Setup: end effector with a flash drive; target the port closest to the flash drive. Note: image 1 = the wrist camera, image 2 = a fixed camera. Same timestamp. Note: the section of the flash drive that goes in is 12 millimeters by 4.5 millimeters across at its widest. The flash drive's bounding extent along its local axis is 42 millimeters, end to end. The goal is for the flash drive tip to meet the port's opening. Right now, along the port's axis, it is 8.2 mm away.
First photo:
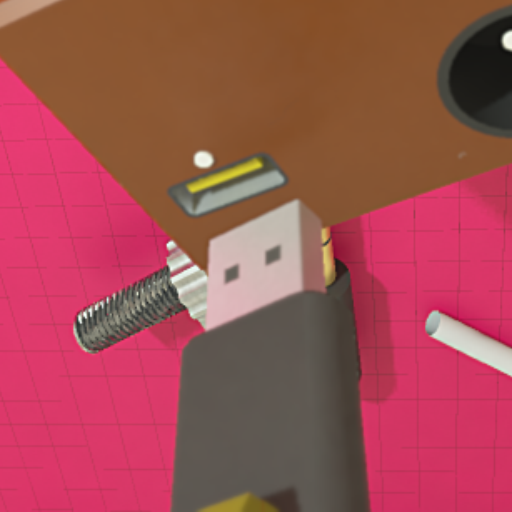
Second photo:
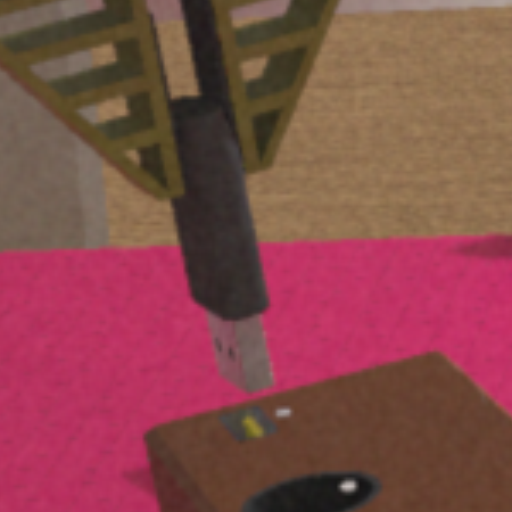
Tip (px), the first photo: (264, 229)
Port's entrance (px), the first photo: (227, 186)
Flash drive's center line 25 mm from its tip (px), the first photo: (266, 470)
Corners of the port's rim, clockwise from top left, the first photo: (169, 190), (264, 154), (286, 181), (192, 215)
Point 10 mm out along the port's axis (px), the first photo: (225, 259)
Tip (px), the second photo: (246, 381)
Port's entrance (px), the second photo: (248, 424)
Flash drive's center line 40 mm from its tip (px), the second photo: (192, 121)
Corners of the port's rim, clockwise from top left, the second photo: (221, 416), (255, 407), (275, 431), (241, 440)
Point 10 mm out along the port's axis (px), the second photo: (235, 361)
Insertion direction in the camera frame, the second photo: [0.19, 0.94, 0.29]
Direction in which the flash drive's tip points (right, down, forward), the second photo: [0.19, 0.94, 0.29]
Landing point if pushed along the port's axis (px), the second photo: (257, 433)
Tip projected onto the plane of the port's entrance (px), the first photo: (264, 170)
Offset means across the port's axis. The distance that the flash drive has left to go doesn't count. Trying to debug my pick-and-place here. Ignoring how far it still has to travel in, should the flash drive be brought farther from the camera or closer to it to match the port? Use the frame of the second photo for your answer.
Farther
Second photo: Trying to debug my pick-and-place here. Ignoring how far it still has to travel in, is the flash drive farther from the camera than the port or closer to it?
Closer
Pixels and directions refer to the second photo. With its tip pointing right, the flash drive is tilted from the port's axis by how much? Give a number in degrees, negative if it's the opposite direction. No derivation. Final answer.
0
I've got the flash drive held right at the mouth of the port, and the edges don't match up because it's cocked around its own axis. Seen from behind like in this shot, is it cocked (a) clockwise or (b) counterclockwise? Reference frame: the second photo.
b
